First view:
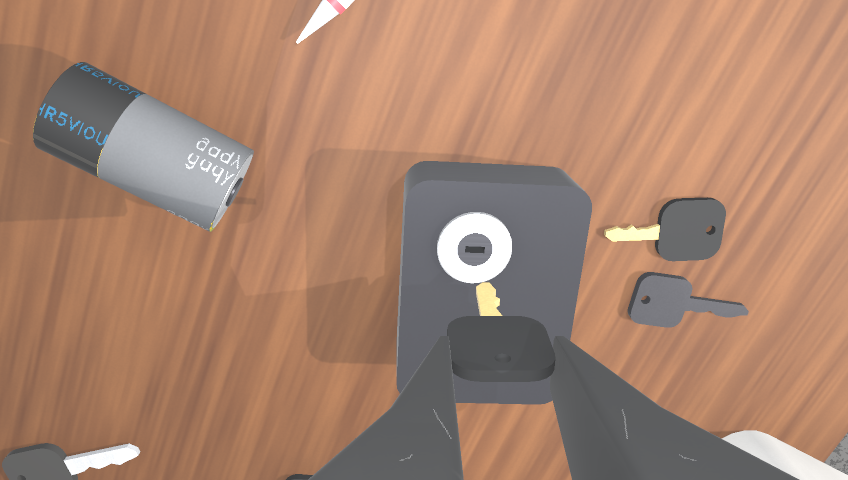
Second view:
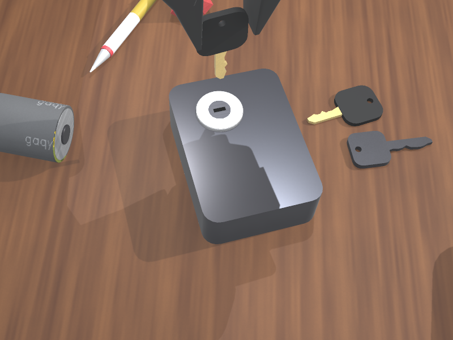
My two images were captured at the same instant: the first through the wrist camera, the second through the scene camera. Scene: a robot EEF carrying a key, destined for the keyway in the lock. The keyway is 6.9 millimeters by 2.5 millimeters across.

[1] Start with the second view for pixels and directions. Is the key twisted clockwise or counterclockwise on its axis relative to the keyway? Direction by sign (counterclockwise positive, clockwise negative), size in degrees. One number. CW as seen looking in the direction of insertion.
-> 3

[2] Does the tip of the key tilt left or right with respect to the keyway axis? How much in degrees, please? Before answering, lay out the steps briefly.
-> Tip at (221,77)
30 mm back along its center line: (221,39)
If it were straight, that would be at (223,37)
The difference has a component of 2.2 px left
At about 2.07 px/mm, that's 2.2 / 2.07 = 1.1 mm
Its back end leans asin(1.1 / 30) = 2° that way, so its tip points right
Answer: 2 degrees right

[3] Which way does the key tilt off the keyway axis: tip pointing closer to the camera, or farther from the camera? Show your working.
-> Tip at (221,77)
30 mm back along its center line: (221,39)
If it were straight, that would be at (223,37)
The difference has a component of 1.4 px closer to the camera
At about 1.57 px/mm, that's 1.4 / 1.57 = 0.9 mm
Its back end leans asin(0.9 / 30) = 2° that way, so its tip points farther from the camera
Answer: farther
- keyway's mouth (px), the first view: (474,249)
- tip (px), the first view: (486,285)
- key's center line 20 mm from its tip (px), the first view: (492,317)
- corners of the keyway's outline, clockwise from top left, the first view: (465,246), (484,246), (484,253), (464,252)
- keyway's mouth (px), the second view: (219,109)
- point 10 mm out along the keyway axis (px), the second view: (220,98)
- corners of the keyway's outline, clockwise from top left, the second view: (213,109), (224,106), (226,110), (214,112)
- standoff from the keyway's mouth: 29.1 mm
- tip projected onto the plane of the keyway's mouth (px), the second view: (219,109)
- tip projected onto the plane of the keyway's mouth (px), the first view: (474,249)
